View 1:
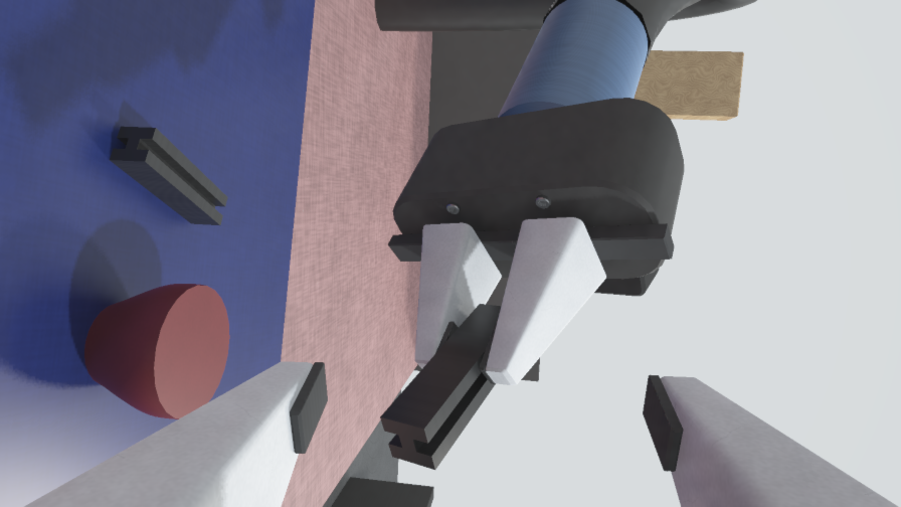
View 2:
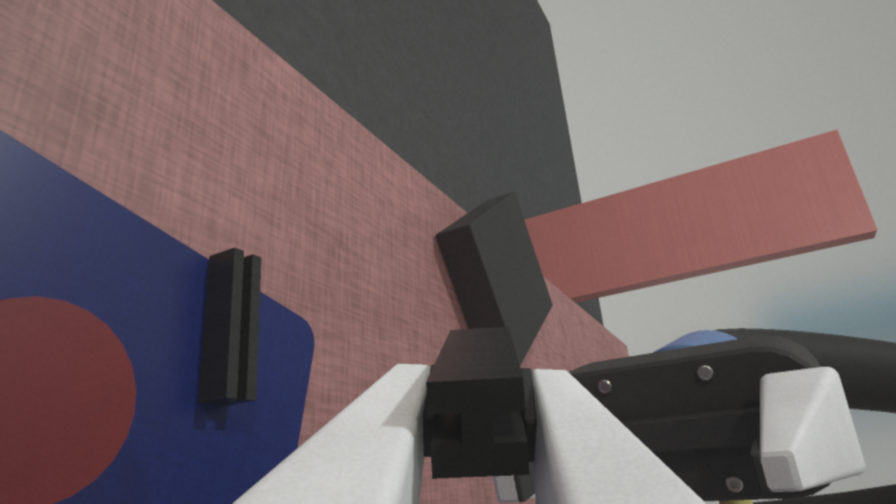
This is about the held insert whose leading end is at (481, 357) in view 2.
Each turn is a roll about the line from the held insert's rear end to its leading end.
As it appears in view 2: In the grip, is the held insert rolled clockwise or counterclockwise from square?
counterclockwise
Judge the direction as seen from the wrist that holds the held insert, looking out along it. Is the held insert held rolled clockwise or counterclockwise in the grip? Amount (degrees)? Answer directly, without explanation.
5.3 degrees counterclockwise
